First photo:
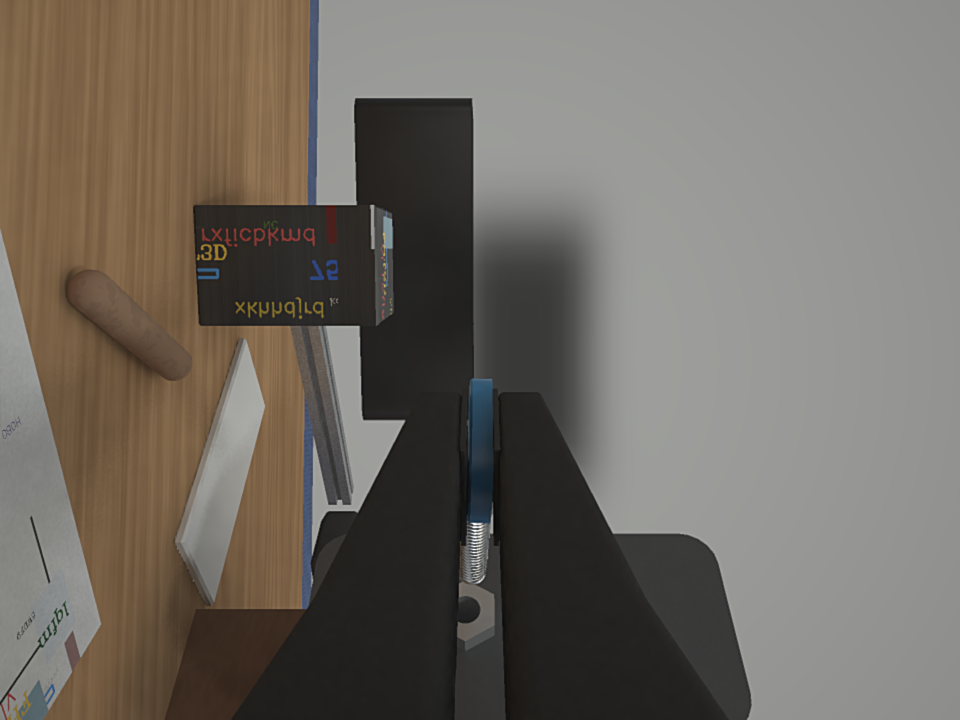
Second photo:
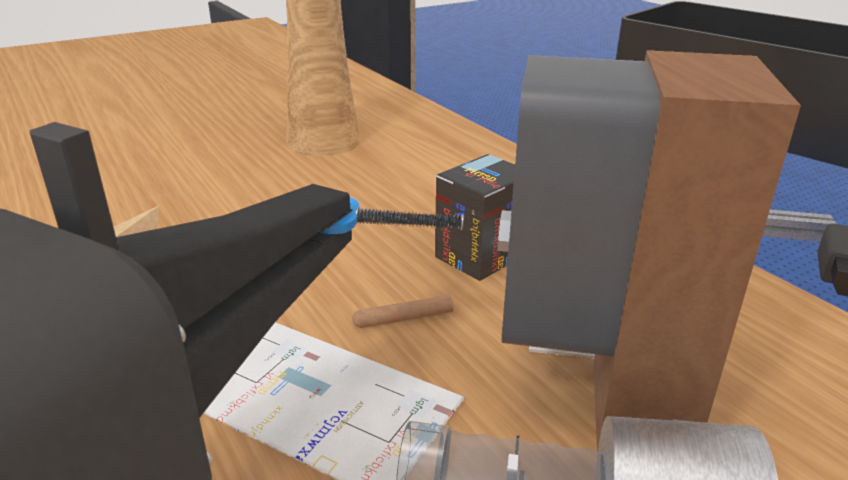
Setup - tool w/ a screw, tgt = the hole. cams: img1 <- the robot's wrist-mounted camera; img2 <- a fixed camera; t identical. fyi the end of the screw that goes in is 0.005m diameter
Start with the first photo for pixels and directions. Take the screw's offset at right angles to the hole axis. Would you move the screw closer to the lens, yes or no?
Yes

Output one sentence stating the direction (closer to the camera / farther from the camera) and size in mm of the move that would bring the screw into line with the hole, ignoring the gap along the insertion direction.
Move it 0.8 mm closer to the camera.

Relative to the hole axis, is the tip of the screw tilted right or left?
left

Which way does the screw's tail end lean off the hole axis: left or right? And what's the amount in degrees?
right, 2°

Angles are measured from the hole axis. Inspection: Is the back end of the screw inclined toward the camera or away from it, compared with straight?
The back end is inclined 7° toward the camera.

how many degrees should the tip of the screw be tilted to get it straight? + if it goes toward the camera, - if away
+7°
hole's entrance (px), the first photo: (465, 609)
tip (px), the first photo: (471, 572)
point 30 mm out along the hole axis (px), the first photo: (463, 513)
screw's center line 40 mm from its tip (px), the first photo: (479, 447)
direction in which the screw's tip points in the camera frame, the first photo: [-0.04, 0.63, 0.78]
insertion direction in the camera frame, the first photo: [0.00, 0.72, 0.69]
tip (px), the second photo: (463, 222)
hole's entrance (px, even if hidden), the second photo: (500, 230)
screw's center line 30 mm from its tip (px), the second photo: (365, 216)
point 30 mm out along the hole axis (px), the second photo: (403, 221)
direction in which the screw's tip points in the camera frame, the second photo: [1.00, 0.06, -0.03]
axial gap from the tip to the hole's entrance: 11.5 mm
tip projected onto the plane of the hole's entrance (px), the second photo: (500, 225)
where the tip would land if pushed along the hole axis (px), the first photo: (472, 605)

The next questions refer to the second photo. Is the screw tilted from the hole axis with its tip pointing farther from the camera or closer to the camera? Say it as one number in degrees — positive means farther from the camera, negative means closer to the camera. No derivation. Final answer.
7

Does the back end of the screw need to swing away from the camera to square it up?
Yes
